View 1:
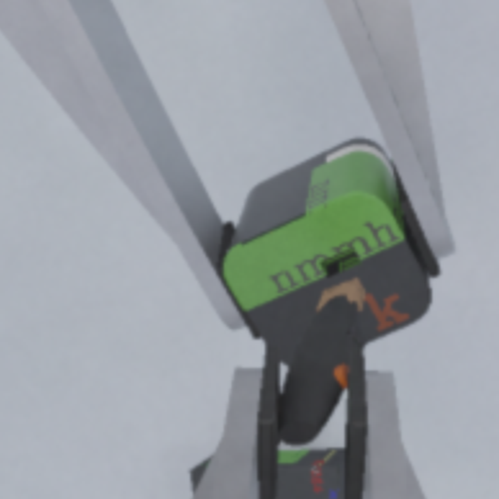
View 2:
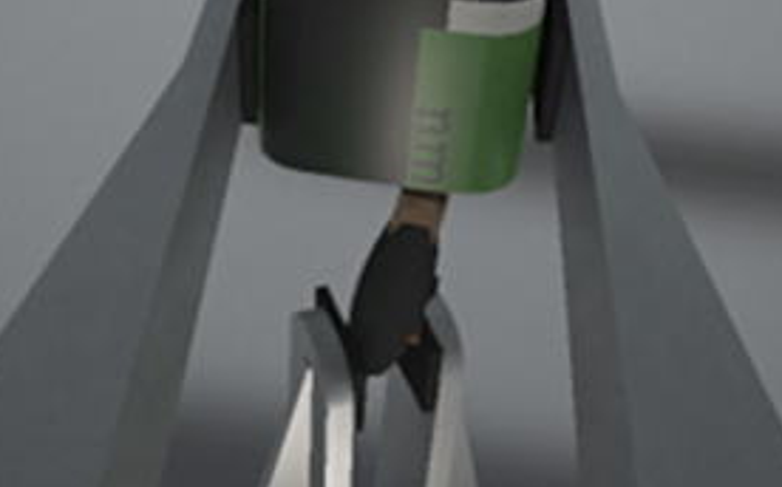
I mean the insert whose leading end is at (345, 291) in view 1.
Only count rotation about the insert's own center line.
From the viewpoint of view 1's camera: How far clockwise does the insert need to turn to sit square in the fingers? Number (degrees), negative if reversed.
29.9
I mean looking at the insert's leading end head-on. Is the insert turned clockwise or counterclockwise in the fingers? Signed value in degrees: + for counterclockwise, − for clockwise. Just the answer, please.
-29.9
